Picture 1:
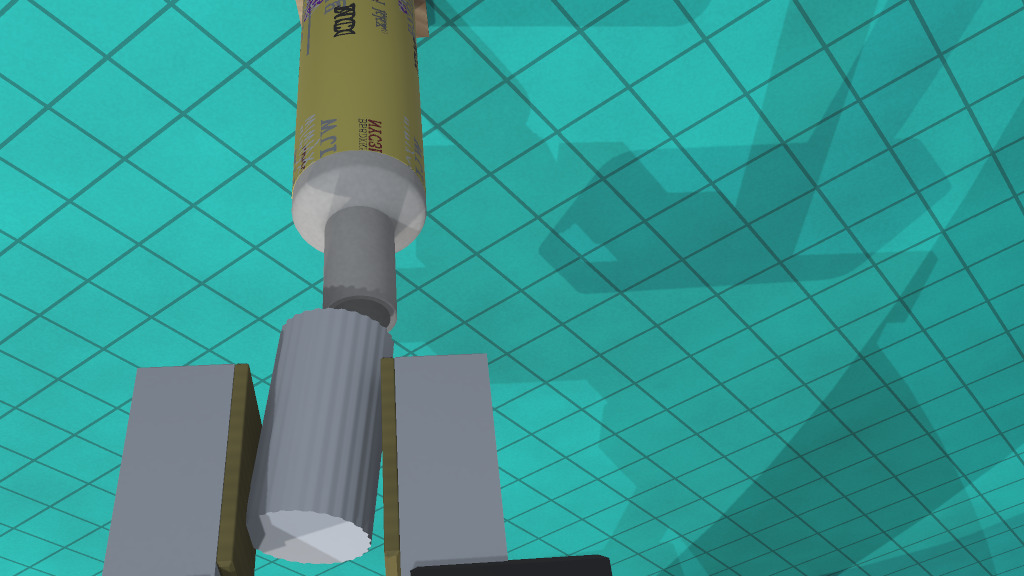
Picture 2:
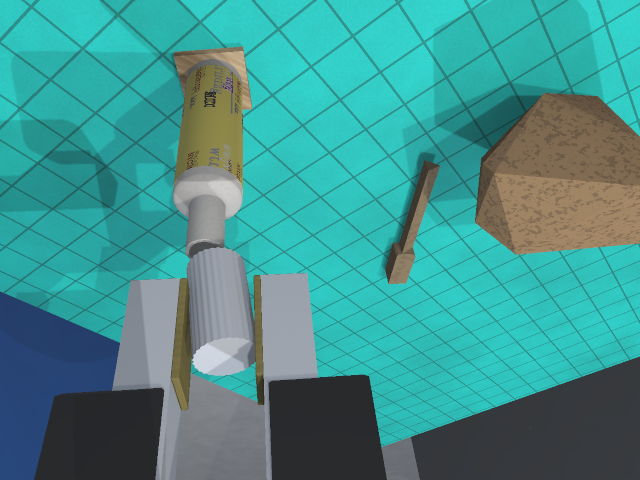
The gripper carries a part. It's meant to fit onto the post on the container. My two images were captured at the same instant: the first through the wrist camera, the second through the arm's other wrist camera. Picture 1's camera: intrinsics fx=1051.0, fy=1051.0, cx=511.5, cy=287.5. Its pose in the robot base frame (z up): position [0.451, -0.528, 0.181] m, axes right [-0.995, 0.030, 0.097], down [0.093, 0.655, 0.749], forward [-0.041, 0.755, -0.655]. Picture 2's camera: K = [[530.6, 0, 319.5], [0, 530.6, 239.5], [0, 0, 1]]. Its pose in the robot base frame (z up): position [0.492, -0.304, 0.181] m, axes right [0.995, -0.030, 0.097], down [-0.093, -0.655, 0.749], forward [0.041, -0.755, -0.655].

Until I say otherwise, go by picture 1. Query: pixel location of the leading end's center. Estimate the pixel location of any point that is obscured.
[337, 341]

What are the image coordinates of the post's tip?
[360, 318]

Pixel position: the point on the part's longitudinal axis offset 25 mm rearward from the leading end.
[311, 510]

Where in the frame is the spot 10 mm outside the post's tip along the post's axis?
[360, 376]

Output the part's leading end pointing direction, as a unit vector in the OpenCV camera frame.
[0.03, -0.79, 0.61]

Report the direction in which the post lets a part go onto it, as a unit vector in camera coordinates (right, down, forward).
[-0.10, -0.75, 0.65]

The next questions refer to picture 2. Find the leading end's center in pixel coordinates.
[215, 267]

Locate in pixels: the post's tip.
[204, 252]

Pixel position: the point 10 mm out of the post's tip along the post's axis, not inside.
[203, 281]

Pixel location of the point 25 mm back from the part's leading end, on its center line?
[224, 344]

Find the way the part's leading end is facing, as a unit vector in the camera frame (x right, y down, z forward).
[-0.22, -0.69, 0.69]

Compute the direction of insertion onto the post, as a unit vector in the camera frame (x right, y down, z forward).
[-0.10, -0.75, 0.65]

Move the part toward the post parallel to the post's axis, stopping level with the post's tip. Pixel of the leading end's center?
[216, 254]

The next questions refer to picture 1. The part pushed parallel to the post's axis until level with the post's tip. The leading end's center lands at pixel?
[337, 314]

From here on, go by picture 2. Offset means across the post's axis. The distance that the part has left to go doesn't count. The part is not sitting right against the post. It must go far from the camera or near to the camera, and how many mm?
Near to the camera, by 0.7 mm.

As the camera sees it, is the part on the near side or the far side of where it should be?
the far side

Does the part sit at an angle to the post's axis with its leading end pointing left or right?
Left

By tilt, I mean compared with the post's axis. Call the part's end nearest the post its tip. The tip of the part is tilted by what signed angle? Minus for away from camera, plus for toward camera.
-5.0°

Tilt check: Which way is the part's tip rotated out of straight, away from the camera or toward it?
The tip is rotated 5.0° away from the camera.

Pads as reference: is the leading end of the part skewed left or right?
Left
